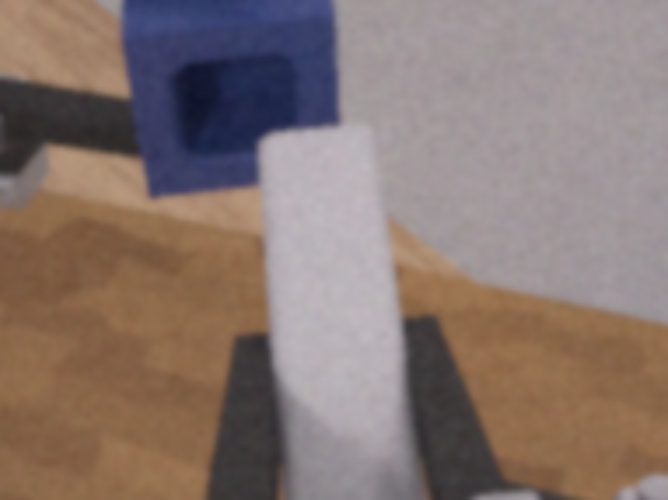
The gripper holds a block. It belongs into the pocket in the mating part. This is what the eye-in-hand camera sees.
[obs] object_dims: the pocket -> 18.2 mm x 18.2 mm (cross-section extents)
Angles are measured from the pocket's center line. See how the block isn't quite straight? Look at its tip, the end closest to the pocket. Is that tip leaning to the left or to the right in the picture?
Right
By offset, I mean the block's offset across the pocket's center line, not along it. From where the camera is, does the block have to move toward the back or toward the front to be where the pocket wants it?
front
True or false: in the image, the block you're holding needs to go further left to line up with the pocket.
True
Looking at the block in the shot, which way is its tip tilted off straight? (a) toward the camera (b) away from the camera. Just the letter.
a
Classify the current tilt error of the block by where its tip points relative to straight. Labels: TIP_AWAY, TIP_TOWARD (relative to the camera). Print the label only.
TIP_TOWARD
